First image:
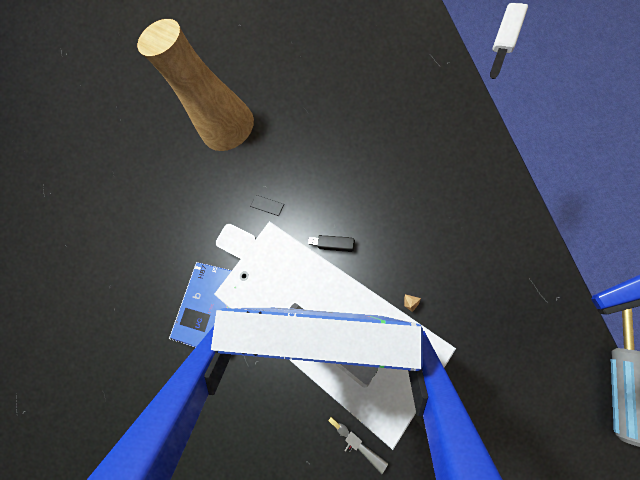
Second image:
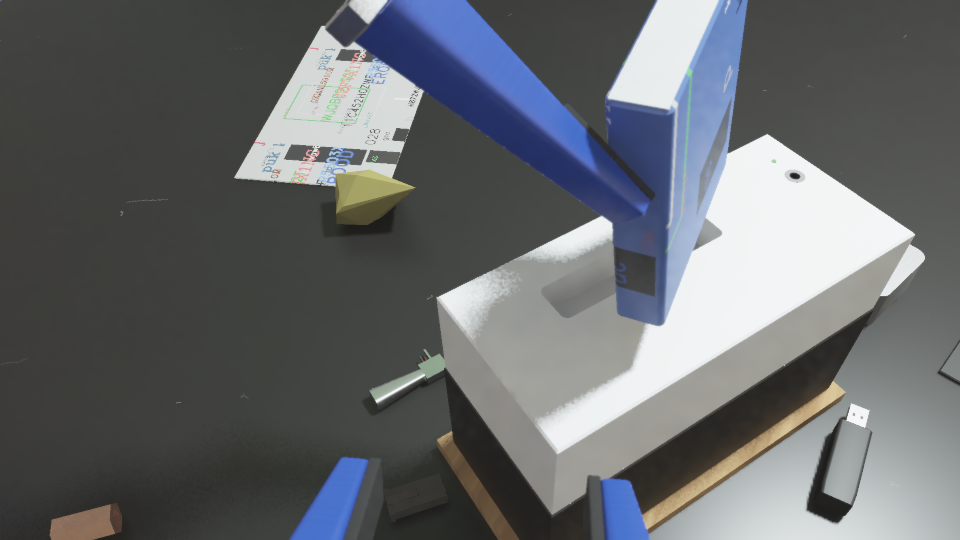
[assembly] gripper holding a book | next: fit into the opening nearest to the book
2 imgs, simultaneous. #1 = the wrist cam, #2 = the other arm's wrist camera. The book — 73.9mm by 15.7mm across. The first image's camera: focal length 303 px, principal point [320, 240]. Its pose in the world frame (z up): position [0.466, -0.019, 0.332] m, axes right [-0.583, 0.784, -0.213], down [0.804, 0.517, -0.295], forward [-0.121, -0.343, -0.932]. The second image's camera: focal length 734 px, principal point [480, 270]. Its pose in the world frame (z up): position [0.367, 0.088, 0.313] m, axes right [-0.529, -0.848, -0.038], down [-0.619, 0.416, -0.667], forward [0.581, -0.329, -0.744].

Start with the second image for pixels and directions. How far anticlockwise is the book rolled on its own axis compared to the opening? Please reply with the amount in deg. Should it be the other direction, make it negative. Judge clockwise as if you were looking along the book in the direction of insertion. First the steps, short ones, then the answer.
Across its leading end, its midline runs from [654, 229] to [694, 239]
Matched to the opening, that would run from [660, 222] to [688, 246]
So it's rolled about 32° anticlockwise
Final answer: 32

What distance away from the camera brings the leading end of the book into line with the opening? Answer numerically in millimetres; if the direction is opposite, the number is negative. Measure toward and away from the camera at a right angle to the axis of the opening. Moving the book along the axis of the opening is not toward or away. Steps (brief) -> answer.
Leading end at [674, 234], opening at [634, 261]
Gap along the axis ≈ 21.1 mm
Pushed straight in, it lands at [664, 275]
Its miss has a component of 8.5 px nearer to the camera
Scale that way ≈ 2.01 px/mm
Offset = 8.5 / 2.01 = 4.2 mm
Final answer: 4.2

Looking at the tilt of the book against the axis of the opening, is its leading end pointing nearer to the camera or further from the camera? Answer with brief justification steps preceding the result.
If it were straight, the book would be seen about 46° from end-on
It's seen about 37° from end-on
Its back end leans 46 - 37 = 9° nearer to the camera, so its leading end points further from the camera
Final answer: Further

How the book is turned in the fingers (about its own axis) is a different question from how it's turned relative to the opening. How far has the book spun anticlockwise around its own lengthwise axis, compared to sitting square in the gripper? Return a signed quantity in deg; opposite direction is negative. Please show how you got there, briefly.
Across its leading end, its midline runs from [654, 229] to [694, 239]
Square in the fingers, that would run from [654, 229] to [694, 239]
So it's rolled about 0°
Final answer: 0
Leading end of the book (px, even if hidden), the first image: [326, 323]
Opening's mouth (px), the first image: [327, 342]
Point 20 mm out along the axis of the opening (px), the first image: [321, 343]
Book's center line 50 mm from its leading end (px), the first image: [322, 329]
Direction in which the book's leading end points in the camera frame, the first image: [0.06, 0.21, 0.98]
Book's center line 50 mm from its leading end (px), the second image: [680, 127]
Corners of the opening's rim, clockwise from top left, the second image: [537, 289], [694, 208], [725, 233], [565, 320]
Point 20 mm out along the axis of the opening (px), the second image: [641, 222]
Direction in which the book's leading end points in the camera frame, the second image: [0.18, 0.57, 0.80]
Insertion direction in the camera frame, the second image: [0.04, 0.67, 0.74]
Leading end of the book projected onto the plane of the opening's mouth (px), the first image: [332, 324]

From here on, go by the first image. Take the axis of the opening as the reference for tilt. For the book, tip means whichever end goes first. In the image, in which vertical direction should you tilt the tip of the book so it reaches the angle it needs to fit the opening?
Down

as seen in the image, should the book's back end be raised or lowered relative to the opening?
it should be raised.

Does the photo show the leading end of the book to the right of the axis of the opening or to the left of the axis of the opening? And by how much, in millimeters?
Right, 3.3 mm

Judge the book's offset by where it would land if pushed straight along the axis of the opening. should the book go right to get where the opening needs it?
no
